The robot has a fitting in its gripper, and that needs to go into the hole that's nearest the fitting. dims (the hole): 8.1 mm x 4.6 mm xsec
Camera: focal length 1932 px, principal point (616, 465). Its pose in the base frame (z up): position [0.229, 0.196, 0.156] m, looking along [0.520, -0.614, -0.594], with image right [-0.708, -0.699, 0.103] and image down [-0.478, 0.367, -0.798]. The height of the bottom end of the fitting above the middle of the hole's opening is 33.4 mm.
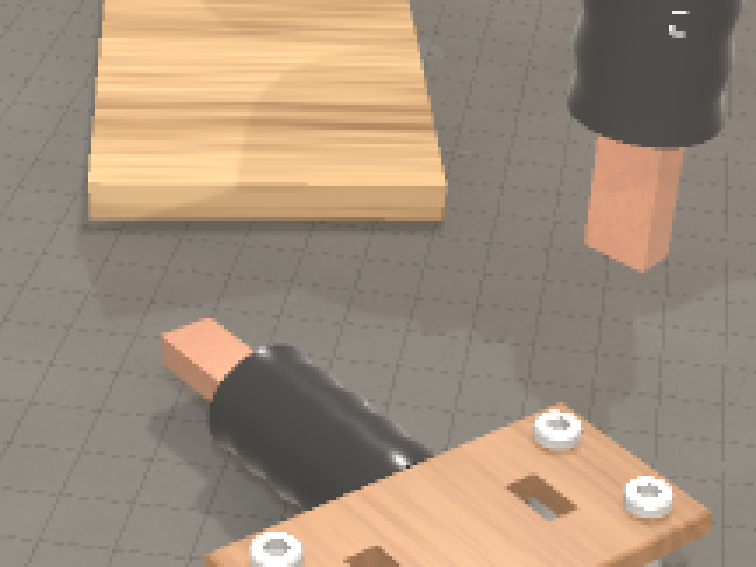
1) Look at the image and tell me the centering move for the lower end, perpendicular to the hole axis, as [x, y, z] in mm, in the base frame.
[3.8, 5.2, 0.0]
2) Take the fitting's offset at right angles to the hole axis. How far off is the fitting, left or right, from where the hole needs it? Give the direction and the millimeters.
6.3 mm right
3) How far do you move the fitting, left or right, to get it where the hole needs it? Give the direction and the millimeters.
6.3 mm left
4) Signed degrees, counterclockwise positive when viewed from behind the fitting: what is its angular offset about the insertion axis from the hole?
+12
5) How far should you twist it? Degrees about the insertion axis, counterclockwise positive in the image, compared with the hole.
-12
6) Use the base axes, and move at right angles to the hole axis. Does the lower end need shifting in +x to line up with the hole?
yes
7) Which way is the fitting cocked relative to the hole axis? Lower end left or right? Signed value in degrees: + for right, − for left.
-1
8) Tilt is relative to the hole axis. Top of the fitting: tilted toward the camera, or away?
Toward
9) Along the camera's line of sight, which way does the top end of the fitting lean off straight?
Toward the camera
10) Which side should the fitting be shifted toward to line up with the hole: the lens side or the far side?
the lens side
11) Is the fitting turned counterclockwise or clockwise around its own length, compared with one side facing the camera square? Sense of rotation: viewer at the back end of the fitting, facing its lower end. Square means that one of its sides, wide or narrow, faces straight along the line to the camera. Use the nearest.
clockwise
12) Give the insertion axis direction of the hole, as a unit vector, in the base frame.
[0.00, 0.00, -1.00]
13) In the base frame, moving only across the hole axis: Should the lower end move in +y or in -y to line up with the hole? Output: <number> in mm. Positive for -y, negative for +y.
-5.2
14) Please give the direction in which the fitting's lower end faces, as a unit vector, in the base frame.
[0.04, -0.02, -1.00]
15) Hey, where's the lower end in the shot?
(625, 251)
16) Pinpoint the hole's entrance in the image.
(541, 497)
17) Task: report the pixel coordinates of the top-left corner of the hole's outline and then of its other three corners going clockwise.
(504, 486), (534, 473), (579, 508), (549, 522)
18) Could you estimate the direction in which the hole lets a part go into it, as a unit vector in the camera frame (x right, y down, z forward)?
[-0.10, 0.80, 0.59]
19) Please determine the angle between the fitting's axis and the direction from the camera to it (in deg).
58°
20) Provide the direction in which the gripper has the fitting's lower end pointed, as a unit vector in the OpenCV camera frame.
[-0.11, 0.77, 0.62]
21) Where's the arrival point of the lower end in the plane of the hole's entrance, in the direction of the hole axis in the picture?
(595, 496)
